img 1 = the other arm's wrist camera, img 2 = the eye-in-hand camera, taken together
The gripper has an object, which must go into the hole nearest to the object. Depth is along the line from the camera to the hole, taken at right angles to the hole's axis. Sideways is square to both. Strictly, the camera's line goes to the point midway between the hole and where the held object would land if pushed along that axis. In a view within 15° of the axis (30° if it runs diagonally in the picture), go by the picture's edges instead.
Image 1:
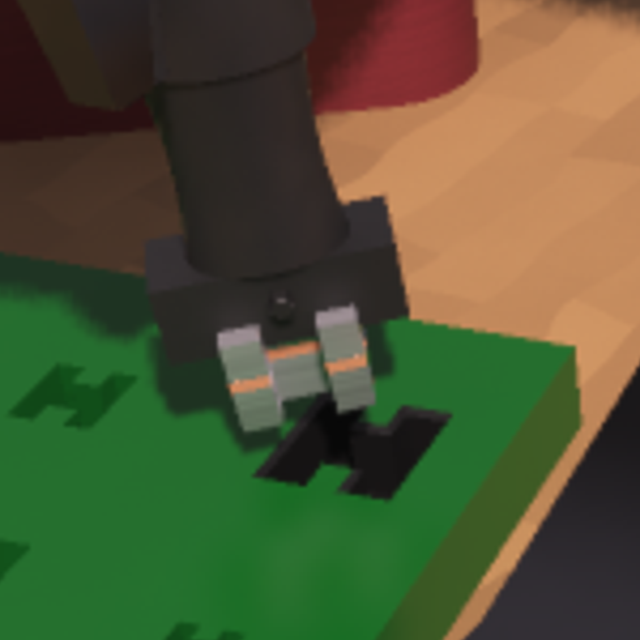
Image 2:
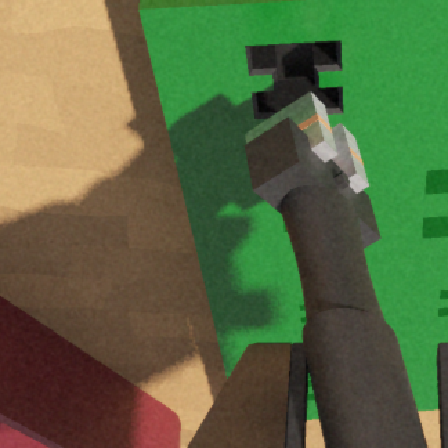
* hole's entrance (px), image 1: [355, 444]
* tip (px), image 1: [305, 378]
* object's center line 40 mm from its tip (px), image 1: [222, 68]
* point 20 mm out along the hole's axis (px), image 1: [331, 289]
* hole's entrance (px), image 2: [296, 81]
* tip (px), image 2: [300, 133]
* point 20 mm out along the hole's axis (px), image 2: [301, 166]
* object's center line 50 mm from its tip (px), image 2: [361, 384]
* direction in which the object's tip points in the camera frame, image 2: [-0.21, -0.80, 0.56]
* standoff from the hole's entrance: 7.8 mm
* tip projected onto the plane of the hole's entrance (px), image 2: [298, 102]
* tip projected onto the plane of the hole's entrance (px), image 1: [315, 438]

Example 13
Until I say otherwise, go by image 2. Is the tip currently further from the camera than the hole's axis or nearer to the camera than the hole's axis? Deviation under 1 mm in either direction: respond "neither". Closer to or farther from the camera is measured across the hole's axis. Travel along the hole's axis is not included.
further

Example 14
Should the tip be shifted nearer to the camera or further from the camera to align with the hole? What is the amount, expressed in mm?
nearer, 4.5 mm

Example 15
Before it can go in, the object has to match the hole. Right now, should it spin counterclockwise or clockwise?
clockwise

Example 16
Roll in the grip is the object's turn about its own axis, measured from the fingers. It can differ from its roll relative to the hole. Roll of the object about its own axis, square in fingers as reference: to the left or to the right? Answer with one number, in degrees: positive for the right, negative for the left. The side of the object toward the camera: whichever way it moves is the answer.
-31

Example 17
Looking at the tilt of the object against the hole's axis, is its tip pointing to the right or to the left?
left

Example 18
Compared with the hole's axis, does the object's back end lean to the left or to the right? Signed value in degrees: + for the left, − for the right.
-7
